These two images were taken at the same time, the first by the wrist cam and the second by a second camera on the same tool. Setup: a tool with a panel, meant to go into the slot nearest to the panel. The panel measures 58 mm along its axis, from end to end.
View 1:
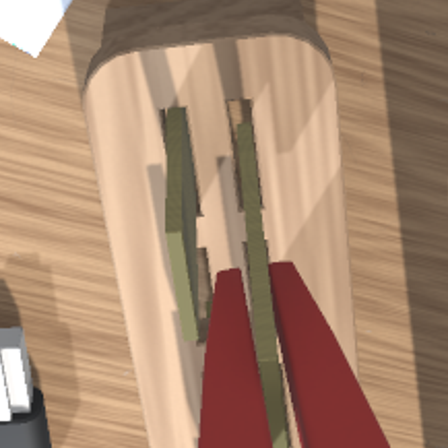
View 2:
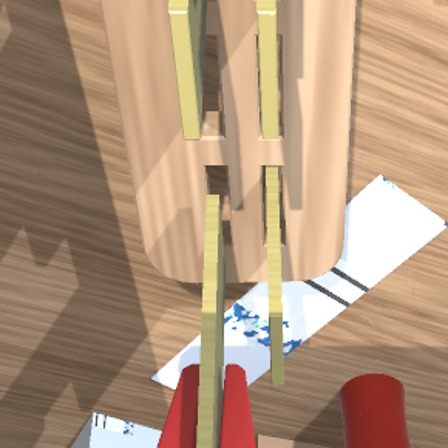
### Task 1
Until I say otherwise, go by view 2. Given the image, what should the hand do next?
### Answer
It's lined up and straight, so push it straight in.
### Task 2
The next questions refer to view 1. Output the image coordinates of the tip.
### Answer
(249, 174)
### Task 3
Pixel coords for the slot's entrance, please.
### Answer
(245, 156)
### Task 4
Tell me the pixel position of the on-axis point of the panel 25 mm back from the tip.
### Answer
(259, 262)
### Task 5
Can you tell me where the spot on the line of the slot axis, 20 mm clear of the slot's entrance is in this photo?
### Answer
(252, 221)
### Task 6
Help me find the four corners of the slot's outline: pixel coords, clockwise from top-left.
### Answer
(226, 102), (250, 99), (263, 207), (240, 210)
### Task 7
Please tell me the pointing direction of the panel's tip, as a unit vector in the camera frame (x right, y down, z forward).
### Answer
[-0.07, -0.53, 0.84]
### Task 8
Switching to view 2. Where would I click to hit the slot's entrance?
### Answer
(219, 208)
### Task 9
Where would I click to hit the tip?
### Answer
(216, 231)
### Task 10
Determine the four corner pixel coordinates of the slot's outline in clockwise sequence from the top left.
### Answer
(205, 167), (225, 167), (232, 246), (212, 246)
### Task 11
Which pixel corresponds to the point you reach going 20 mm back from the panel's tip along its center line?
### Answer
(214, 314)
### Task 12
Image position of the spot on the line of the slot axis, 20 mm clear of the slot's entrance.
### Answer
(217, 287)
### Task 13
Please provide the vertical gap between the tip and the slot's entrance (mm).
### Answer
6 mm
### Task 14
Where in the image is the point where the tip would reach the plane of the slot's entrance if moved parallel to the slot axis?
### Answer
(217, 209)
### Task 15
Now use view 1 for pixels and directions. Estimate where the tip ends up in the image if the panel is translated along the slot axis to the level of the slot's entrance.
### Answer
(247, 155)
